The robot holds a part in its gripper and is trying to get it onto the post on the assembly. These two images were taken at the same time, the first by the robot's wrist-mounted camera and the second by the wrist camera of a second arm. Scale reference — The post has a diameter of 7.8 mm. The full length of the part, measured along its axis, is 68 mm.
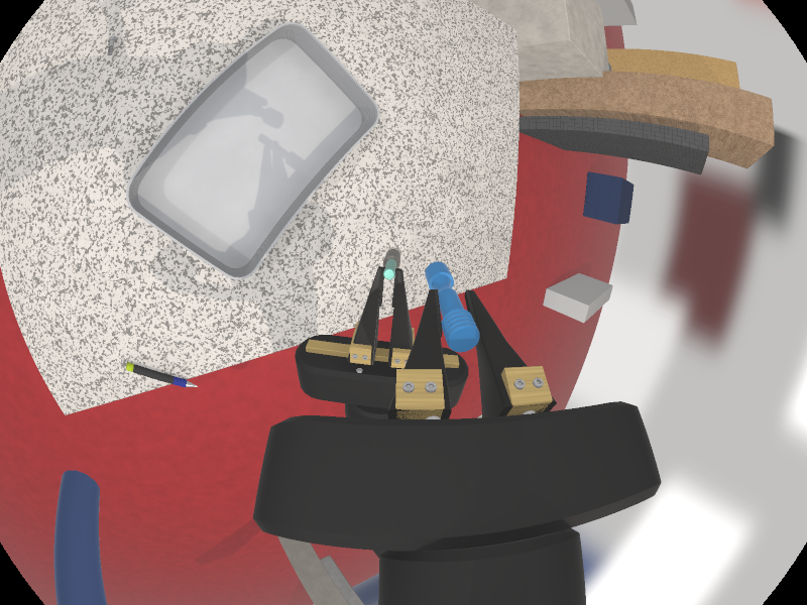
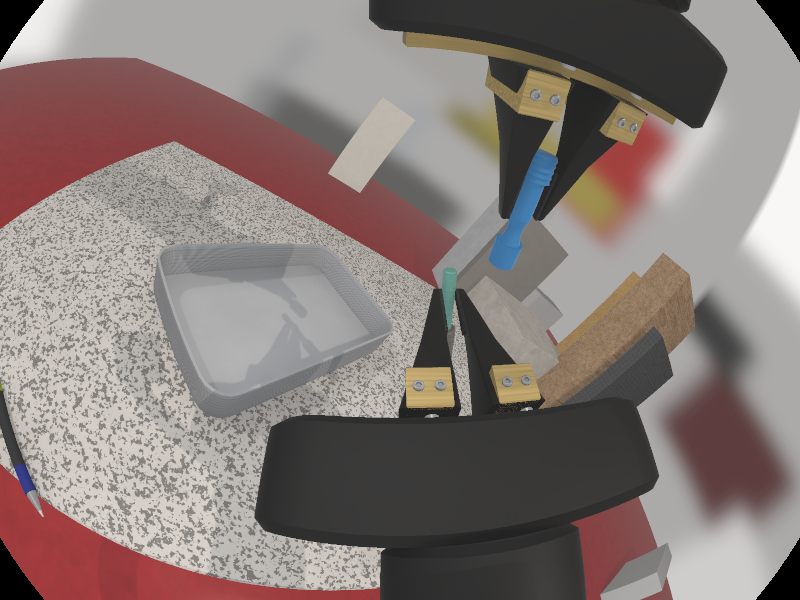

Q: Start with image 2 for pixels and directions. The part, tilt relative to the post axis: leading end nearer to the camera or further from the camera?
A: Further
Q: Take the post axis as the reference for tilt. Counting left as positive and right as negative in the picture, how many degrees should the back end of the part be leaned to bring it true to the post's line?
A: 11°
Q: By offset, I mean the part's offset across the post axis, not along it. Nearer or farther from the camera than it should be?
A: farther
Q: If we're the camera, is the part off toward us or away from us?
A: away from us
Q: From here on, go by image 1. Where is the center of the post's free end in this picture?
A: [389, 274]
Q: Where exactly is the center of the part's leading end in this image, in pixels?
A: [436, 272]
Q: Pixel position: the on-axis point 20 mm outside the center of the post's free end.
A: [387, 281]
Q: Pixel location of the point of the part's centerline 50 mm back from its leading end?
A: [455, 317]
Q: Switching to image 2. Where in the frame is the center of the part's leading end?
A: [500, 261]
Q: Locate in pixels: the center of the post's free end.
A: [450, 269]
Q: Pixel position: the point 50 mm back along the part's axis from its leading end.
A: [531, 184]
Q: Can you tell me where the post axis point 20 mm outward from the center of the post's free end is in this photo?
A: [453, 235]
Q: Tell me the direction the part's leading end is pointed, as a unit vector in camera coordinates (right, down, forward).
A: [-0.13, 0.69, 0.71]
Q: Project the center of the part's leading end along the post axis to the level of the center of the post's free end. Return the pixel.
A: [500, 266]
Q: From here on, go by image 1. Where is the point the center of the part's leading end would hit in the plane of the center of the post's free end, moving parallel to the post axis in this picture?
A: [436, 271]
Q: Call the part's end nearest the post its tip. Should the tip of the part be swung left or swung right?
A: It should be swung right.
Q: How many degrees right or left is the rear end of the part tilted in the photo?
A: 6° right.
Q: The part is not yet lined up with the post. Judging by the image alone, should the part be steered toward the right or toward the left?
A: Toward the left
